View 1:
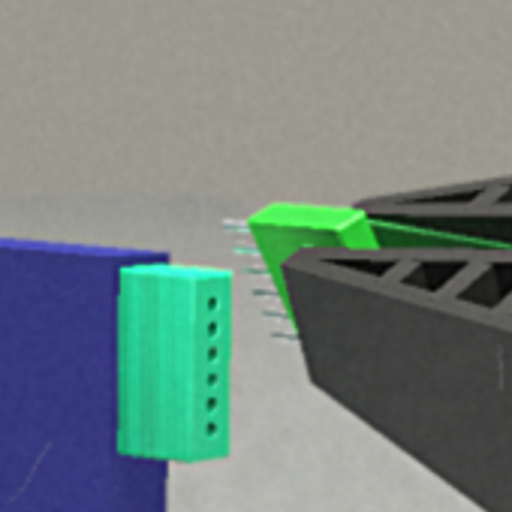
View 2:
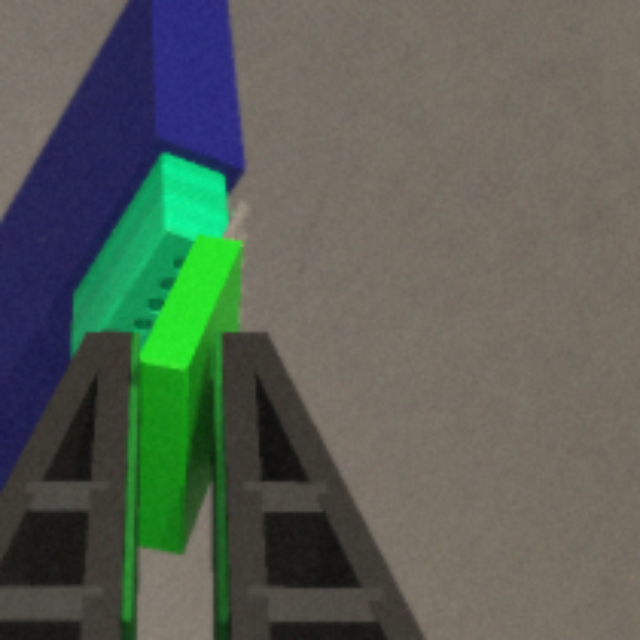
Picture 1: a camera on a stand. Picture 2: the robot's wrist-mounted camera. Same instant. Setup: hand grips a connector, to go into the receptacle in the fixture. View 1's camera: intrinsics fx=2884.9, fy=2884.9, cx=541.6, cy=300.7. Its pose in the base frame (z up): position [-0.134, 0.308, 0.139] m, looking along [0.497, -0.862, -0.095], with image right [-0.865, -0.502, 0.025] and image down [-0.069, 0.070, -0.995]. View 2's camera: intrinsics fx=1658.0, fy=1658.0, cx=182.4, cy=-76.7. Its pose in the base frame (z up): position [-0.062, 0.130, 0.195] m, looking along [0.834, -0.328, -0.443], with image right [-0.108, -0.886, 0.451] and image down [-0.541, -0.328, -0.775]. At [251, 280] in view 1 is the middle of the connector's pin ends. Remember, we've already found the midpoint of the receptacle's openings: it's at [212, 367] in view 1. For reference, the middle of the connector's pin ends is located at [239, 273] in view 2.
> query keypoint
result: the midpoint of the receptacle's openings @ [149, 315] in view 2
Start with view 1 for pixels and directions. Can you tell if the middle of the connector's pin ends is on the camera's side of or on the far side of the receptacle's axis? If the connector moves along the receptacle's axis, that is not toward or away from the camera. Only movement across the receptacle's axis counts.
Far side
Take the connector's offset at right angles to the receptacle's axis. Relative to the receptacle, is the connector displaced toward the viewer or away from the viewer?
Away from the viewer
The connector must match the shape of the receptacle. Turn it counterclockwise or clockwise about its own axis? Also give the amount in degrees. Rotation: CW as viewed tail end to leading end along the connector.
27° clockwise
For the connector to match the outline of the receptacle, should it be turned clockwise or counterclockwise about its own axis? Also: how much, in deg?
27° clockwise
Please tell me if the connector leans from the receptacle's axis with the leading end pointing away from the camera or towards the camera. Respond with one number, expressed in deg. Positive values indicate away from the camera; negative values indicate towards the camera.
20
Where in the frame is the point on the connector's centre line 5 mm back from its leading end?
[276, 283]
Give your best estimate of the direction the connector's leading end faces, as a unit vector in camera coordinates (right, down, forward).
[-0.58, -0.06, 0.81]
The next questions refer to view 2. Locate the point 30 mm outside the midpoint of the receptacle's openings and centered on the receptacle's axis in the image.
[156, 620]
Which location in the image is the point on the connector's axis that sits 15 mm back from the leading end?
[195, 378]
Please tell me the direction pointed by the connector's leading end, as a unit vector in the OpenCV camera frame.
[0.25, -0.34, 0.91]
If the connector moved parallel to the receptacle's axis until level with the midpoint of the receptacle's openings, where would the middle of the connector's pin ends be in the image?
[238, 261]
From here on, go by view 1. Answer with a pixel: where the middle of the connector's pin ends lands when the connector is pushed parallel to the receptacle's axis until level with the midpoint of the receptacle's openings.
[240, 279]
